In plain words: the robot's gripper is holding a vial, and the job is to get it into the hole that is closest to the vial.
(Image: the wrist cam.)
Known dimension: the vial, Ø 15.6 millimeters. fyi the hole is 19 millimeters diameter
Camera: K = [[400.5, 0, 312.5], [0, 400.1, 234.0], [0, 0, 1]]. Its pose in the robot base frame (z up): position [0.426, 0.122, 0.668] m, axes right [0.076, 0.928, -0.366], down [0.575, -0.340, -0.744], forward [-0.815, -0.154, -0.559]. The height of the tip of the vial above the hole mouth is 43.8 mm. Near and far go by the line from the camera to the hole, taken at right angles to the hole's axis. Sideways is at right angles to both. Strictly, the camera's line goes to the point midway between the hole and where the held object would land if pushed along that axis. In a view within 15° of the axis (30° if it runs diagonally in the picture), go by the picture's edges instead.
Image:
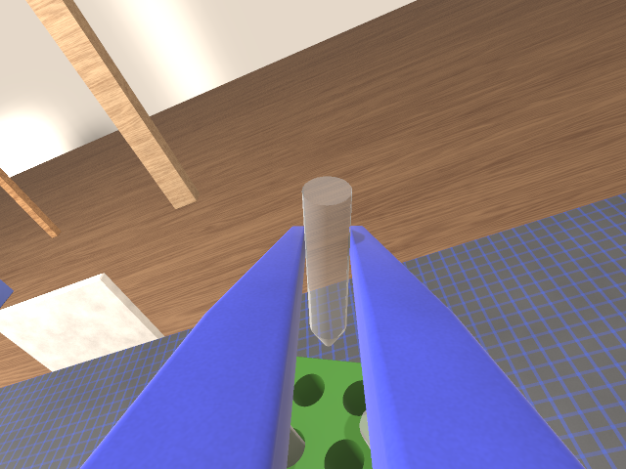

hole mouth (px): [360, 397]
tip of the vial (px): [328, 342]
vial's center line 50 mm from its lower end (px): [327, 264]
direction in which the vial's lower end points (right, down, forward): [0.03, 0.75, 0.66]
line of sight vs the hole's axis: 33.5 degrees
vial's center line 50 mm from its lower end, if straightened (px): [282, 263]
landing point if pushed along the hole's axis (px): [358, 393]
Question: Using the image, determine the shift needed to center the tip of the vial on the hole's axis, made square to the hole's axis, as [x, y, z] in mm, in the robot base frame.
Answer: [2.4, 0.9, 0.0]
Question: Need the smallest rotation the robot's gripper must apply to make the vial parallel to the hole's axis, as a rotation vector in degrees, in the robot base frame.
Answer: [19, -6, 0]
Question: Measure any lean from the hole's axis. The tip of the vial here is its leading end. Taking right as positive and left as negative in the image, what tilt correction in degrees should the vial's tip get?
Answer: 16.3°
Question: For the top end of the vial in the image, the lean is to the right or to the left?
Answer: right
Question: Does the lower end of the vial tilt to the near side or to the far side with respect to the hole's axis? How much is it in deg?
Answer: far side, 12.0 degrees
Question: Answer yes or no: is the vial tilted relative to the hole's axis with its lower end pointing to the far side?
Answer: yes
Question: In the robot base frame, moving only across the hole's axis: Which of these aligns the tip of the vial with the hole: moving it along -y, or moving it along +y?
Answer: +y
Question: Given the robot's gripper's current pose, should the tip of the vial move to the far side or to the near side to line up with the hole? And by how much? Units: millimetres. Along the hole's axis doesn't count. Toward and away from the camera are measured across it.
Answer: near side, 3 mm
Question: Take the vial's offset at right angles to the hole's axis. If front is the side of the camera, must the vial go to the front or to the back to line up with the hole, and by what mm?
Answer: To the front, 3 mm.
